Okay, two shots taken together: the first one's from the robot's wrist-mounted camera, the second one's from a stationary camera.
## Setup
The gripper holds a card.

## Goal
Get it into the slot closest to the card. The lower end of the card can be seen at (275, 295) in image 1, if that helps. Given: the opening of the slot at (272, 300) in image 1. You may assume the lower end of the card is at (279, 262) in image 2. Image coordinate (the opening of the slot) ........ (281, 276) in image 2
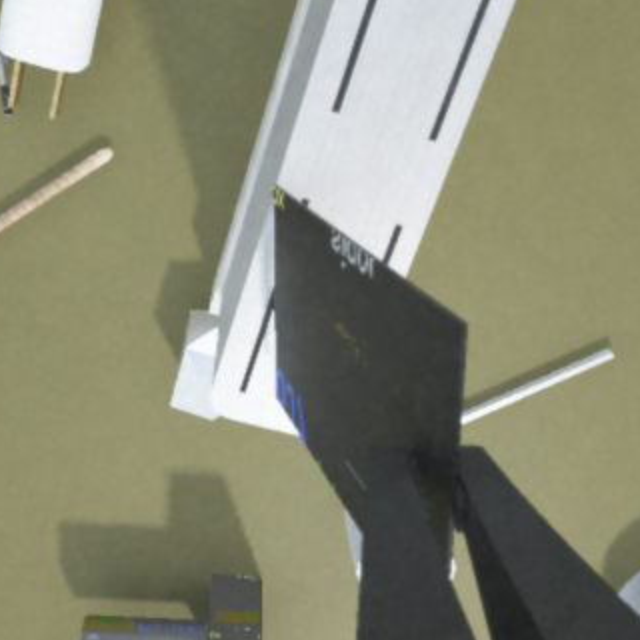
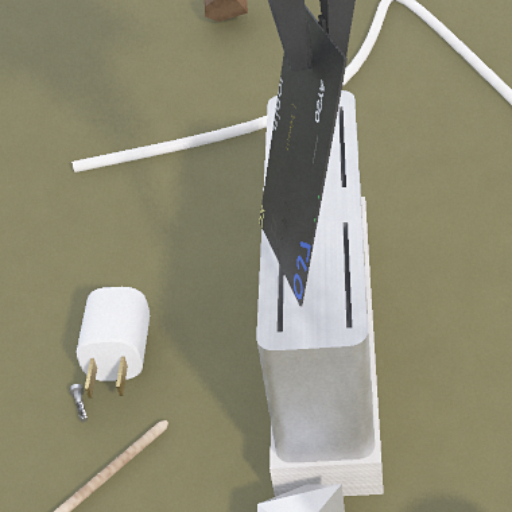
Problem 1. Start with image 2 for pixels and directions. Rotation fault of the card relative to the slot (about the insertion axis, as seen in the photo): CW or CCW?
CCW

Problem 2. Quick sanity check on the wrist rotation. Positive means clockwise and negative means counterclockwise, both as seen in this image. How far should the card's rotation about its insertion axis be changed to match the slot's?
16°

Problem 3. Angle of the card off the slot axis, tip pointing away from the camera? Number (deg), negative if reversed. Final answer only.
-8

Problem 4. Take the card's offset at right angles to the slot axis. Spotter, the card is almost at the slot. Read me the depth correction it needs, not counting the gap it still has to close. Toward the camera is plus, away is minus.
+3.4 mm
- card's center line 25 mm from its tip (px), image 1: (310, 335)
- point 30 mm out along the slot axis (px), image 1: (274, 364)
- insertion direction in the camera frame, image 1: [0.00, -0.37, 0.93]
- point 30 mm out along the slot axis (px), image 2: (271, 208)
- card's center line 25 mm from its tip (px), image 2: (289, 199)
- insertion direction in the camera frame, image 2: [0.07, 0.71, 0.70]
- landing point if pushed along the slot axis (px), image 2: (280, 270)
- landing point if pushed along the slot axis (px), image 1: (275, 288)
